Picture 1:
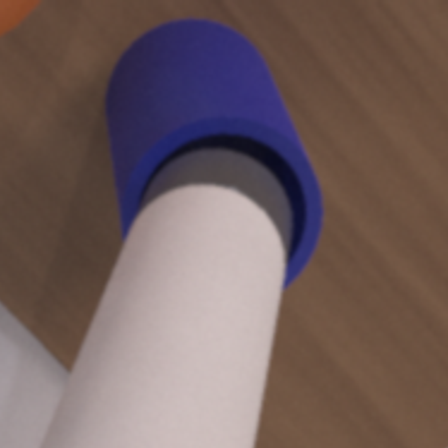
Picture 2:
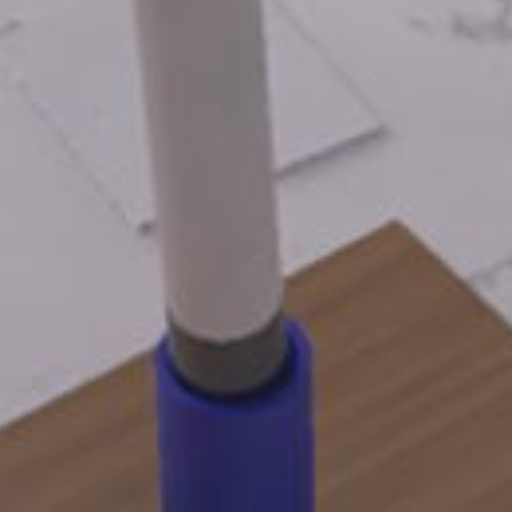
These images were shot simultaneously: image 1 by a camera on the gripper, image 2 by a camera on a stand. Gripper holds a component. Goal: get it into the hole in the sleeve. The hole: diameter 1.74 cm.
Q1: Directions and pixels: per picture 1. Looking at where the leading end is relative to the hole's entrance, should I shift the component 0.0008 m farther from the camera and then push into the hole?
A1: No. Tilt the component's tail end 9.7° right and 3.5° farther from the camera, pivoting on its leading end. Then make that move, and guide it straight in.
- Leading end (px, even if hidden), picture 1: (216, 221)
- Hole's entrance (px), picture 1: (222, 217)
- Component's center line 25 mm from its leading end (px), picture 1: (190, 308)
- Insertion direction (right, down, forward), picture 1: [-0.06, -0.48, 0.88]
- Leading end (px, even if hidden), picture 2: (228, 347)
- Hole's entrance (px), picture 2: (233, 358)
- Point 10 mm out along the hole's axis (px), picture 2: (232, 304)
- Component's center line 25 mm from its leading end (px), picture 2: (218, 236)
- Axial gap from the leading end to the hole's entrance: 0.0029 m
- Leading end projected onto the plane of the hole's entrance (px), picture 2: (228, 362)
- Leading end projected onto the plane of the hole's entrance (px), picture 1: (213, 212)
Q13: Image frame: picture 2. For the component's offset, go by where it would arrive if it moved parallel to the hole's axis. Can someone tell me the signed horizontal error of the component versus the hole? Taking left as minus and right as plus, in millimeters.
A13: -0.7 mm
